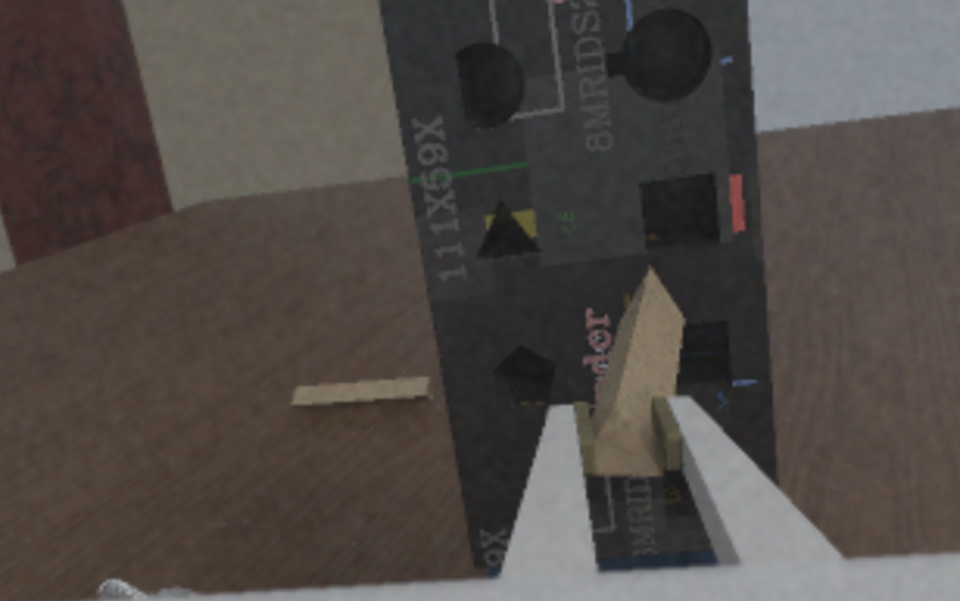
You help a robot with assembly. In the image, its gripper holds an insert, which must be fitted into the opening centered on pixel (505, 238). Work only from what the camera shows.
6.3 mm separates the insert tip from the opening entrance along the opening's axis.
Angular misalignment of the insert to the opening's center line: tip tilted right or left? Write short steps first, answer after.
Tip at [651, 301]
50 mm back along its center line: [628, 406]
If it were straight, that would be at [659, 388]
The difference has a component of 29.7 px left
At about 7.19 px/mm, that's 29.7 / 7.19 = 4.1 mm
Its back end leans asin(4.1 / 50) = 5° that way, so its tip points right
Final answer: Right
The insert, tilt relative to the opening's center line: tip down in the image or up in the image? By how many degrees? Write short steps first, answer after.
Tip at [651, 301]
50 mm back along its center line: [628, 406]
If it were straight, that would be at [659, 388]
The difference has a component of 20.3 px down in the image
At about 6.72 px/mm, that's 20.3 / 6.72 = 3.0 mm
Its back end leans asin(3.0 / 50) = 3° that way, so its tip points up in the image
Final answer: Up, 3 degrees
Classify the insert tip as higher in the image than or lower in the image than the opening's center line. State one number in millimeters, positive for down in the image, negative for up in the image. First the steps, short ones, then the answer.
Tip at [651, 301], opening at [505, 238]
Gap along the axis ≈ 6.3 mm
Pushed straight in, it lands at [650, 293]
Its miss has a component of 50.5 px down in the image
Scale that way ≈ 5.3 px/mm
Offset = 50.5 / 5.3 = 9.5 mm
Final answer: 9.5
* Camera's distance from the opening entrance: 21.4 cm
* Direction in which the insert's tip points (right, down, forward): [0.23, -0.41, 0.88]
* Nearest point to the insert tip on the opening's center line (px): [502, 245]
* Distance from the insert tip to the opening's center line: 29.0 mm
